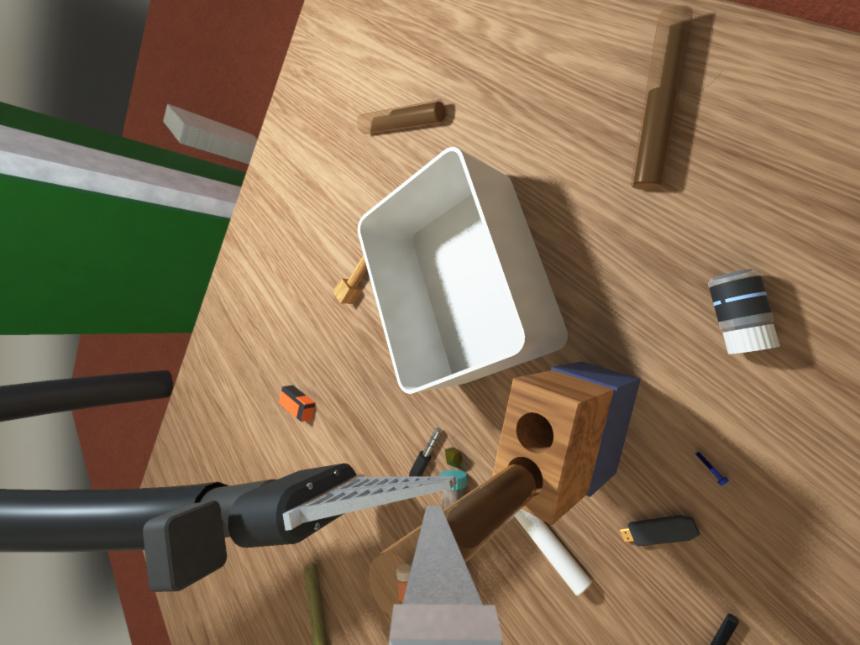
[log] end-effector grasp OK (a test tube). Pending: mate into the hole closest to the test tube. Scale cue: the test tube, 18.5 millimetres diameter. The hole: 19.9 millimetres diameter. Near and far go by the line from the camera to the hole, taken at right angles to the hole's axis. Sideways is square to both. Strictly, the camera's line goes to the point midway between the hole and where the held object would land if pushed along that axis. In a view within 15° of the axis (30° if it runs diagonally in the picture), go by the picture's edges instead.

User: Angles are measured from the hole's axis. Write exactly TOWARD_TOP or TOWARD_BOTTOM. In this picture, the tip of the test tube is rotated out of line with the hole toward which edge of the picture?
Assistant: TOWARD_TOP
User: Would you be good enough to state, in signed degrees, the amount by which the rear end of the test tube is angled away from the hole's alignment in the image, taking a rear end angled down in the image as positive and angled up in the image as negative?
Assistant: +3°
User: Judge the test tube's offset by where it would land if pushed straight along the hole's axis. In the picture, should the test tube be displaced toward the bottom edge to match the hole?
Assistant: No
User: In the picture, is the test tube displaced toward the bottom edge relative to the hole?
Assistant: Yes
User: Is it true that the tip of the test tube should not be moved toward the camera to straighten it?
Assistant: No
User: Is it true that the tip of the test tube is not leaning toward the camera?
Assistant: Yes
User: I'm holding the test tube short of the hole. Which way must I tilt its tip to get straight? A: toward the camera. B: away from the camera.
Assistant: A
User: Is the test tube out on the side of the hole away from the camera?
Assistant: Yes
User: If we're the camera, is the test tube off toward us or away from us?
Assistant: away from us
